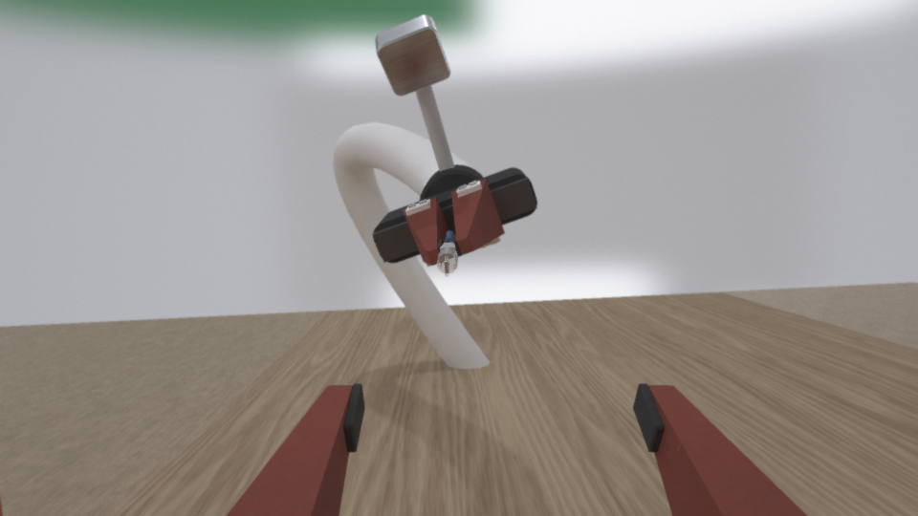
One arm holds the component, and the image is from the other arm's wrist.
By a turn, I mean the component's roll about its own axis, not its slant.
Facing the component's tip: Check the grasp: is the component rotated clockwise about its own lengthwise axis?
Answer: Yes
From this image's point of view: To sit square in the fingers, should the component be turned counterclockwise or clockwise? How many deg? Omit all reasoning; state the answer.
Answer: Counterclockwise, 17°
